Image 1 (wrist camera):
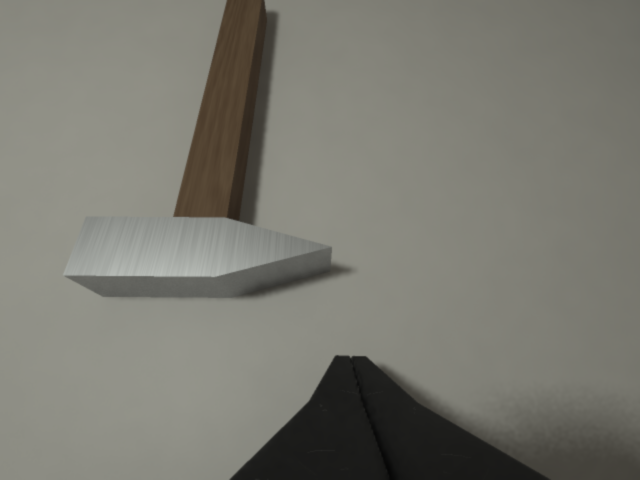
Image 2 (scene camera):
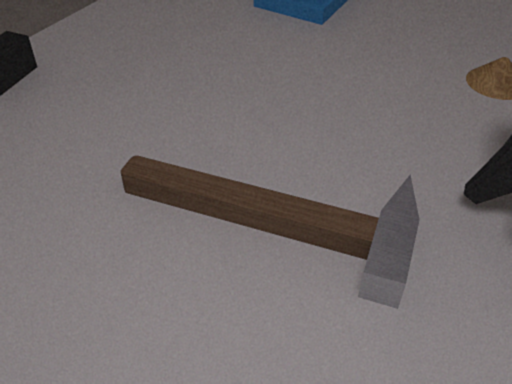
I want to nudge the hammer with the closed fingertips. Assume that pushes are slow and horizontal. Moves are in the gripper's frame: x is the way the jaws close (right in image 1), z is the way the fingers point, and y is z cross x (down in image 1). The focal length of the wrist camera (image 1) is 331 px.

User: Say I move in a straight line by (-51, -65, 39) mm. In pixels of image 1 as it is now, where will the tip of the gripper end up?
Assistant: (238, 194)

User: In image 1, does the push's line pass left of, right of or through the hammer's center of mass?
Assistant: Right of it

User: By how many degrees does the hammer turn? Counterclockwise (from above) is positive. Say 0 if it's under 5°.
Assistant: 46
